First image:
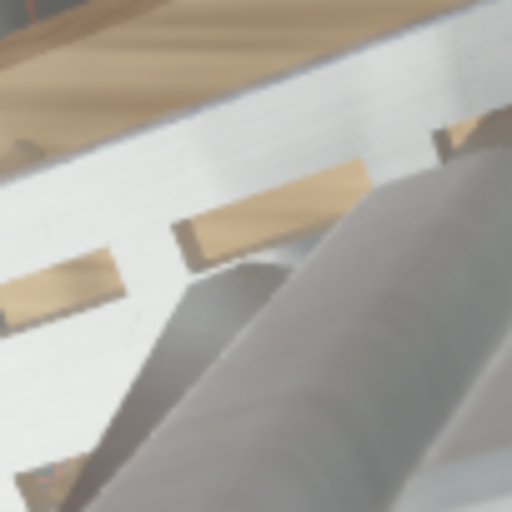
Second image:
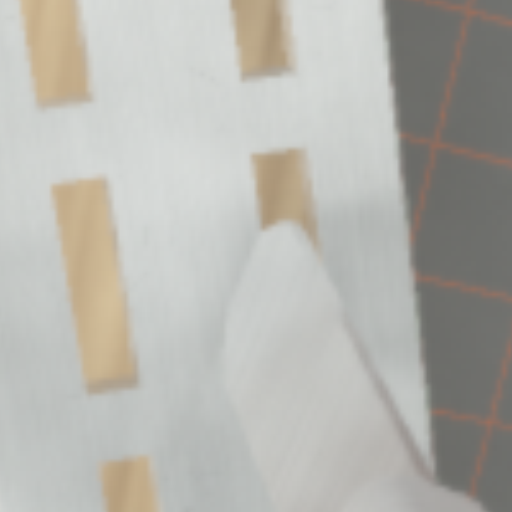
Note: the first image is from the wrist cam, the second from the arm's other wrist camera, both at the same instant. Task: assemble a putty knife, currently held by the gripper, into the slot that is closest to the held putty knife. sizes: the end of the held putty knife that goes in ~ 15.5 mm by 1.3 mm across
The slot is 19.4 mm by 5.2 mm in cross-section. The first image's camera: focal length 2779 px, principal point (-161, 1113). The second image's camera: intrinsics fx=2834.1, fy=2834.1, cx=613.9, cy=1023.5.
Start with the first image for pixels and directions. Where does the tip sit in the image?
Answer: (290, 270)
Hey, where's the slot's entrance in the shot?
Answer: (273, 218)
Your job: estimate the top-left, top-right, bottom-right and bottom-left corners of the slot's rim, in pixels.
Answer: (169, 223), (361, 156), (381, 211), (189, 276)
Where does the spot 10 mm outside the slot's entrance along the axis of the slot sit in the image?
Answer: (237, 255)
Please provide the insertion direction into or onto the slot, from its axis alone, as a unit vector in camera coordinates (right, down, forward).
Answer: [0.42, -0.57, 0.71]
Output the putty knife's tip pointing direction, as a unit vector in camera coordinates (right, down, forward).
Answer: [0.31, -0.61, 0.73]
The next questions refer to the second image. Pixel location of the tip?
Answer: (247, 271)
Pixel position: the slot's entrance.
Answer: (293, 257)
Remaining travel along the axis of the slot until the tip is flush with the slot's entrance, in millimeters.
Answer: 1.3 mm
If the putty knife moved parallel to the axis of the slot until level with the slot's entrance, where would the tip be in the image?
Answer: (244, 268)
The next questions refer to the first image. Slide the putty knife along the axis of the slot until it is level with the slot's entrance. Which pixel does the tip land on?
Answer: (295, 265)
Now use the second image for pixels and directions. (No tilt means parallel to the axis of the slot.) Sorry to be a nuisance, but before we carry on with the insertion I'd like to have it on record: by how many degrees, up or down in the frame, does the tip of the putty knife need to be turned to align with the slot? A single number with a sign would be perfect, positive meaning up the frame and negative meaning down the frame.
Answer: -6°
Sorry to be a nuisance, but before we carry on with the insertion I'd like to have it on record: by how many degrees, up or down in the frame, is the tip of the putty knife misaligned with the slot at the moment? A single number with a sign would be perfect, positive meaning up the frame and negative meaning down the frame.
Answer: +6°
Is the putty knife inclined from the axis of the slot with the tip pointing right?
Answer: yes
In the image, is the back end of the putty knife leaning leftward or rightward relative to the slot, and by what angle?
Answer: Leftward, 3°
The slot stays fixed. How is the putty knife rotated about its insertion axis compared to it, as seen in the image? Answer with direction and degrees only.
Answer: clockwise 30 degrees
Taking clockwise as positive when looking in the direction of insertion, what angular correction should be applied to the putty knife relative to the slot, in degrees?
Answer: -30°
